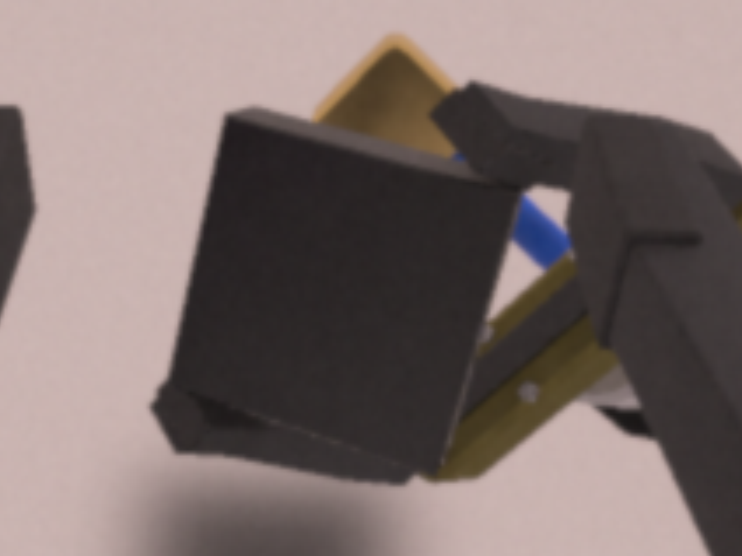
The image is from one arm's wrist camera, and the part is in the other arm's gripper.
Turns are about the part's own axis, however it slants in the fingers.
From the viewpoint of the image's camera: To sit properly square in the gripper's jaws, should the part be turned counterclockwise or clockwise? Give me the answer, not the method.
Clockwise

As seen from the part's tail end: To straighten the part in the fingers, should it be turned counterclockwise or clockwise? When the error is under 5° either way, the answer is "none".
Counterclockwise

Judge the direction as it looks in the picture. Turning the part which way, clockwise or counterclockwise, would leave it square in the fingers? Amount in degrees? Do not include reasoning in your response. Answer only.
Clockwise, 30.0°

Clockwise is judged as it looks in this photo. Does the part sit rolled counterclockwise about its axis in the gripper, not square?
Yes
